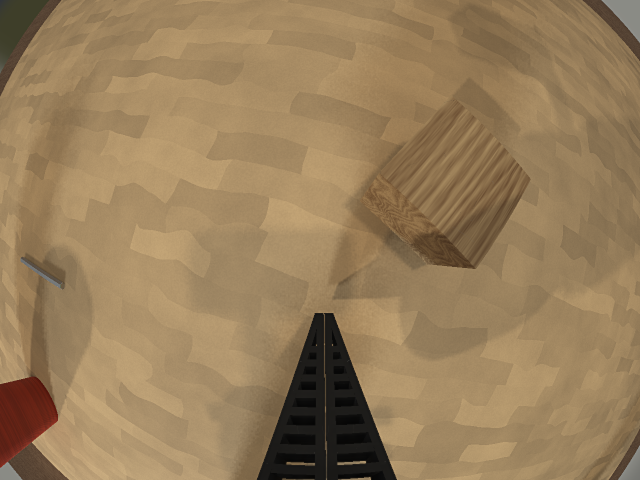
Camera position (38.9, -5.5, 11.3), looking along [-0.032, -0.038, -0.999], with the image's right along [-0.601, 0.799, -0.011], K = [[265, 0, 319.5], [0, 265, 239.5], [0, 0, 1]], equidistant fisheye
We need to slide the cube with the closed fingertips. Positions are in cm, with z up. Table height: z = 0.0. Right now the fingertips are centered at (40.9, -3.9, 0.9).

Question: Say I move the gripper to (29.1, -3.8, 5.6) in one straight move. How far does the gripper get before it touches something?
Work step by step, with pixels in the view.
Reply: Path of the gripper's tip: (324, 316) to (521, 59)
Height above the table: 0.9 cm to 5.6 cm
After 4.6 cm, a finger hits the cube at (411, 222).
Answer: About 4.6 cm
